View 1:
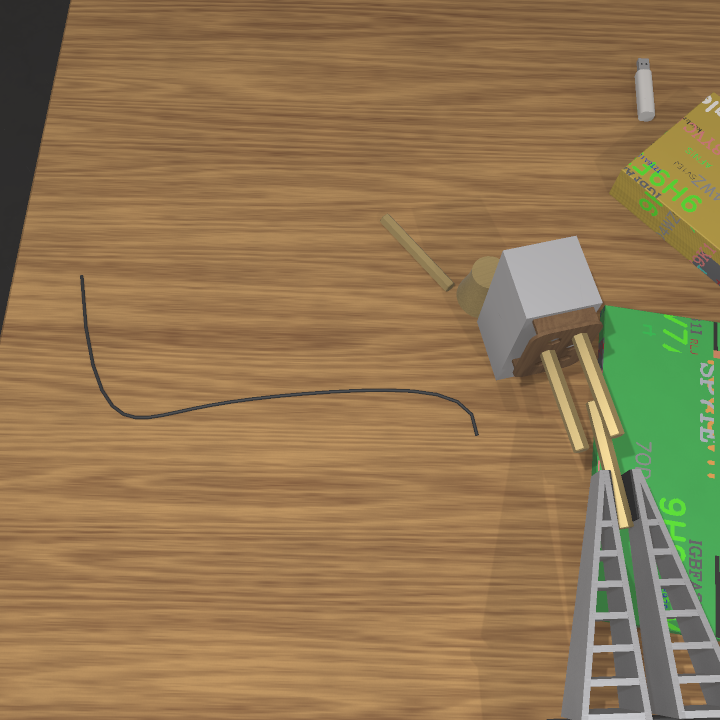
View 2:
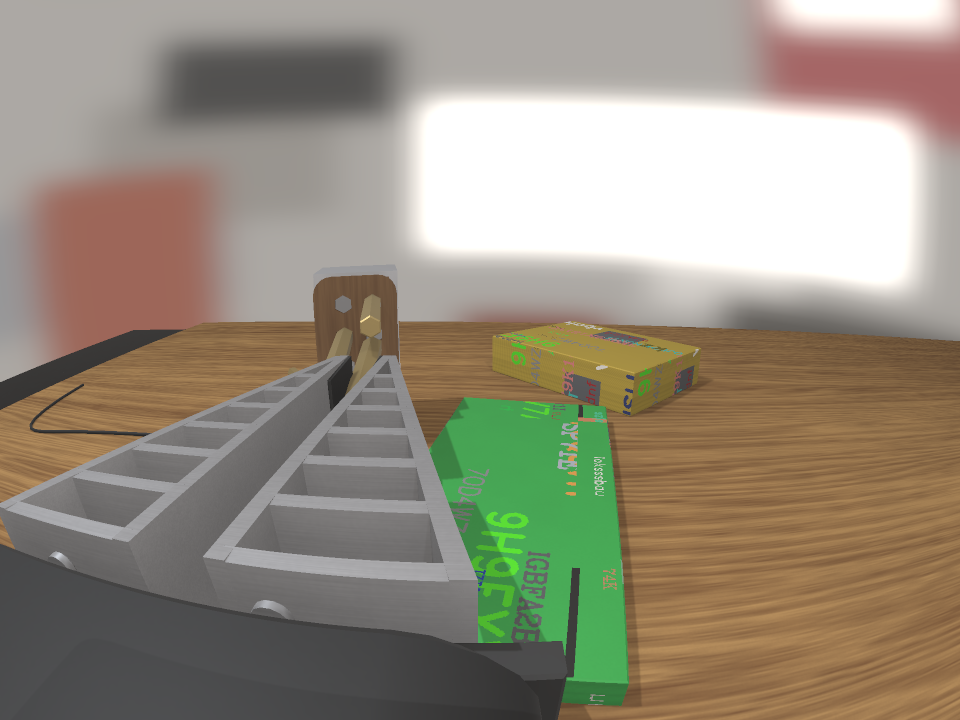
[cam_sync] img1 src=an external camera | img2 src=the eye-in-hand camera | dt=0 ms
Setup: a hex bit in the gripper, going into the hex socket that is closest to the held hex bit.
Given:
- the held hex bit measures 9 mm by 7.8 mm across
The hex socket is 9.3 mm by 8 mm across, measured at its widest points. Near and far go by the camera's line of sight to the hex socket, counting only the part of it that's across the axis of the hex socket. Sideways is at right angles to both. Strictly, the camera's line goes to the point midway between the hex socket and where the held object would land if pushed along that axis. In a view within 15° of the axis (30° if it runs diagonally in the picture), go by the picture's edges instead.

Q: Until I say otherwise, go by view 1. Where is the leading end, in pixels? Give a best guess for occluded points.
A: [593, 401]

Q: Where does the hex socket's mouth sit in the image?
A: [571, 347]

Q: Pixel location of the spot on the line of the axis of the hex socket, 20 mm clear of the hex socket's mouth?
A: [583, 379]

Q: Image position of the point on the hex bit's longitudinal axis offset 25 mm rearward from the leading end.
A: [604, 445]

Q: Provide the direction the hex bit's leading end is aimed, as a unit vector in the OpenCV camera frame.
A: [-0.15, -0.94, 0.31]

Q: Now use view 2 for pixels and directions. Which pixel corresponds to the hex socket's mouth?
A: [374, 334]

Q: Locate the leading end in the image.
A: [372, 345]

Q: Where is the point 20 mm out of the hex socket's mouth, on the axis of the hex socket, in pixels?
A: [373, 344]

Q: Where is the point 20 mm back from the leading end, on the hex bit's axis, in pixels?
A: [368, 361]

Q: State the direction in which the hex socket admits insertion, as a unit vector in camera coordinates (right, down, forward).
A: [-0.20, -0.26, 0.94]

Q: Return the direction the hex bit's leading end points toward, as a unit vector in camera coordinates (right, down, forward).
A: [-0.12, -0.33, 0.93]

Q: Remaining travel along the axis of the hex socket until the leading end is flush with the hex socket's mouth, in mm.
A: 34.5 mm

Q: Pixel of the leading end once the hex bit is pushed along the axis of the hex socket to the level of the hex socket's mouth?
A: [373, 329]

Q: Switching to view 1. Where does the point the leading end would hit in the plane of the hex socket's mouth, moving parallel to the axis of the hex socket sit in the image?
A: [572, 345]

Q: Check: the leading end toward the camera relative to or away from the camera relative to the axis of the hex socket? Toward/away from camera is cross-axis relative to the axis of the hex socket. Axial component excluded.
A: Toward

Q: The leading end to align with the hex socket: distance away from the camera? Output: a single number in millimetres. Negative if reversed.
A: 2.7

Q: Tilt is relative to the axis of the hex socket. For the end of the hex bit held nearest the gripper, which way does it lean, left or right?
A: left

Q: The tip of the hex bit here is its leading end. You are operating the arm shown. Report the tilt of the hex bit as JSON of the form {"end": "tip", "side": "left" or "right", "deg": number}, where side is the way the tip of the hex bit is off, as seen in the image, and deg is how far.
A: {"end": "tip", "side": "right", "deg": 6}

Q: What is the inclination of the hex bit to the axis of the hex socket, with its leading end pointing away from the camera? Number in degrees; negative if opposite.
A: -2

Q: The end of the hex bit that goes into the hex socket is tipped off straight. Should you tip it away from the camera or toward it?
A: away

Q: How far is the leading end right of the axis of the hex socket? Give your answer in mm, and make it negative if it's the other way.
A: 1.0
